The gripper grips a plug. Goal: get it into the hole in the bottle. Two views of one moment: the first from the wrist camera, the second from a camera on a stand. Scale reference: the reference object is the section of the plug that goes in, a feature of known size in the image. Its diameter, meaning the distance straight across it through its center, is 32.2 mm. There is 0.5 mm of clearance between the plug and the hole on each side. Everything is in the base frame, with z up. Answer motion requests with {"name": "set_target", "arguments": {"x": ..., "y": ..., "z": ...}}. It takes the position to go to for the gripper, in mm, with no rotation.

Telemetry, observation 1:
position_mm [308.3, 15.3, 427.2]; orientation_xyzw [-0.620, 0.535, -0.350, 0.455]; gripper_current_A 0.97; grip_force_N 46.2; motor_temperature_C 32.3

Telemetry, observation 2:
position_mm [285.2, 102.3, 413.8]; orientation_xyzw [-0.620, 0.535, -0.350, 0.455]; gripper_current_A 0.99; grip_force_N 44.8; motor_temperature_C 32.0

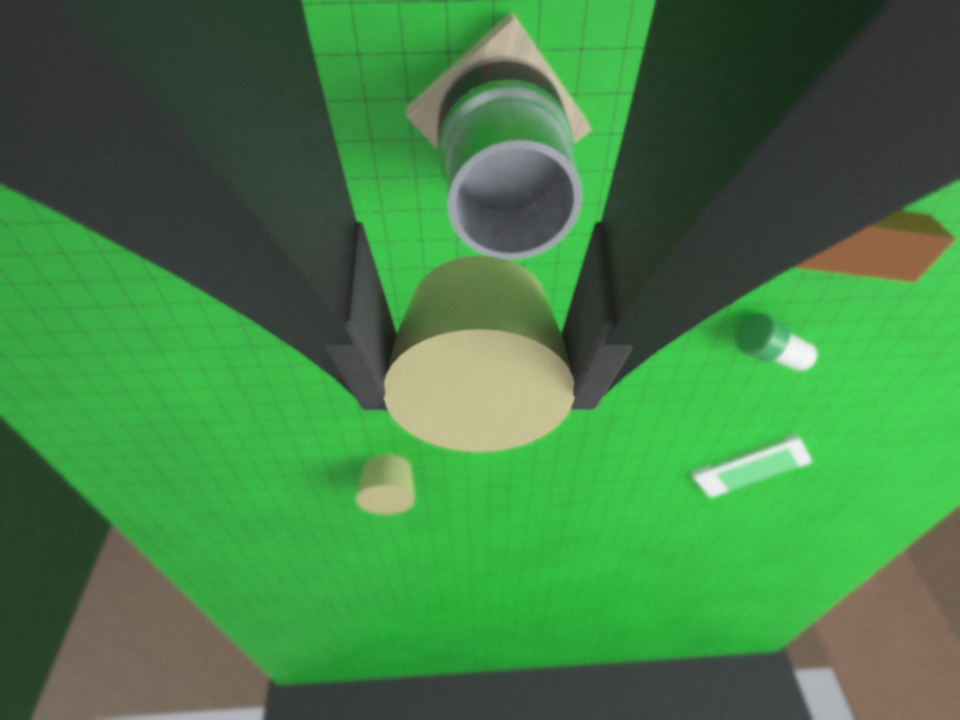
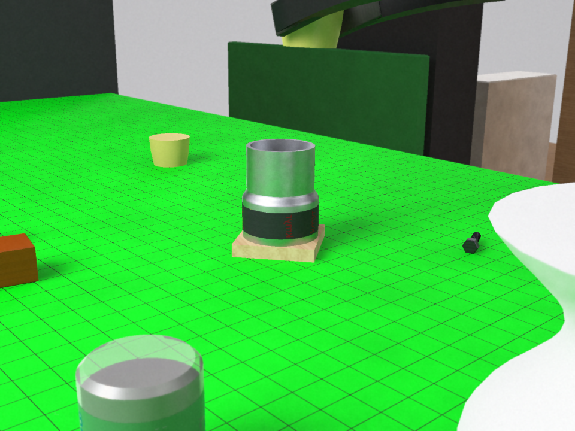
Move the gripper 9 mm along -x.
{"name": "set_target", "arguments": {"x": 276.2, "y": 102.3, "z": 413.8}}

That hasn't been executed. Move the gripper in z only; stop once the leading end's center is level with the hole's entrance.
{"name": "set_target", "arguments": {"x": 285.2, "y": 102.3, "z": 361.8}}

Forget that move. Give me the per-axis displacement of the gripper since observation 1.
[-23.1, 87.0, -13.4]

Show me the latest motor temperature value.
32.0 C

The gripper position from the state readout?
[285.2, 102.3, 413.8]
